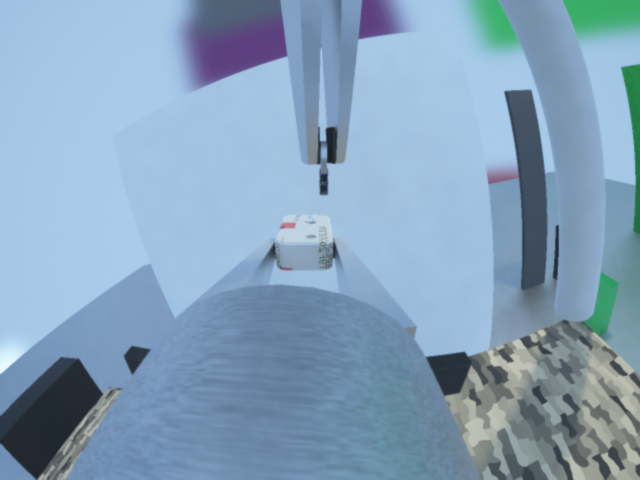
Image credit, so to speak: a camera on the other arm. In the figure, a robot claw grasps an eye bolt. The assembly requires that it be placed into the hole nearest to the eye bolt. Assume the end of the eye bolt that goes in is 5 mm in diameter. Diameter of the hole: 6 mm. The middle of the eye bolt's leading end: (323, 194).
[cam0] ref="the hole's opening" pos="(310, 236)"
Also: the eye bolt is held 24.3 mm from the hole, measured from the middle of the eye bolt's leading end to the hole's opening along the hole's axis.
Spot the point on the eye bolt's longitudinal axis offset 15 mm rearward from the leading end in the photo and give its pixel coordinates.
(323, 165)
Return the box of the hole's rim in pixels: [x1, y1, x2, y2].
[305, 234, 316, 238]
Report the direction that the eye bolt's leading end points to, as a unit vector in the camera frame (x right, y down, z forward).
[0.02, 0.94, 0.34]
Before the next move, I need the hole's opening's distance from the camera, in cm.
15.5 cm
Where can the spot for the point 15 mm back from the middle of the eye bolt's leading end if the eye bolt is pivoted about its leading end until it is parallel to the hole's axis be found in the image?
(324, 165)
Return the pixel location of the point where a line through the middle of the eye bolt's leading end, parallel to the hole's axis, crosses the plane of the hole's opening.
(323, 239)
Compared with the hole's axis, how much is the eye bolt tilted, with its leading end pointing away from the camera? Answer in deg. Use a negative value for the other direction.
-1
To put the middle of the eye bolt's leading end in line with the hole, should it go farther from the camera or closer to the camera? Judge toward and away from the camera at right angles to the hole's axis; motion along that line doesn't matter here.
Farther
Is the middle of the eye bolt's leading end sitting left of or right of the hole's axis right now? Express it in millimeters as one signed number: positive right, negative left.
7
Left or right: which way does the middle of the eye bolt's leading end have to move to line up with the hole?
Left
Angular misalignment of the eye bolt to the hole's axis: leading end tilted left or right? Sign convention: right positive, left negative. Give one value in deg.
1
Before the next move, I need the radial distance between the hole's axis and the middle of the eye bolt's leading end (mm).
8
